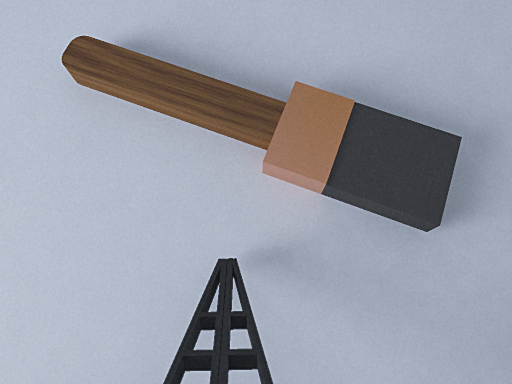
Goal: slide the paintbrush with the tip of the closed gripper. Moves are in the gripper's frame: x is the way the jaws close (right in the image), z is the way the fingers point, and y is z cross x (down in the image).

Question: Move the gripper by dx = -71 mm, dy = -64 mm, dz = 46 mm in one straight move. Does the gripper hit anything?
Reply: No

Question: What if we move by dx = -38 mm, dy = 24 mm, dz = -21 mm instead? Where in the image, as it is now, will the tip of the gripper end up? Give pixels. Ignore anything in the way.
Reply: (121, 357)

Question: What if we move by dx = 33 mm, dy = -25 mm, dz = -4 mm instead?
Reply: (320, 212)

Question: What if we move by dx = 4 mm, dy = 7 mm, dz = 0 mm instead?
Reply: (239, 278)
